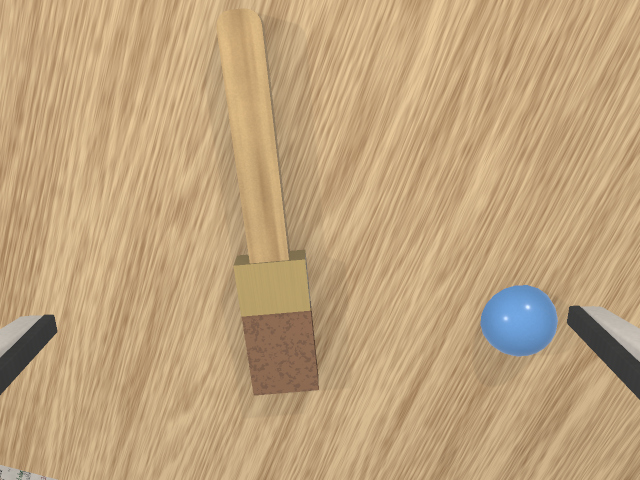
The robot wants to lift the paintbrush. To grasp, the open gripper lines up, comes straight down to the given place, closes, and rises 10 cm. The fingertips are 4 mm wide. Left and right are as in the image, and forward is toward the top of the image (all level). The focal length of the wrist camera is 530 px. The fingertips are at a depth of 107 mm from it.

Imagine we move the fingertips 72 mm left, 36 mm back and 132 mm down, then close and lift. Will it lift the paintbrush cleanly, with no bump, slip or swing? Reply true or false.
false
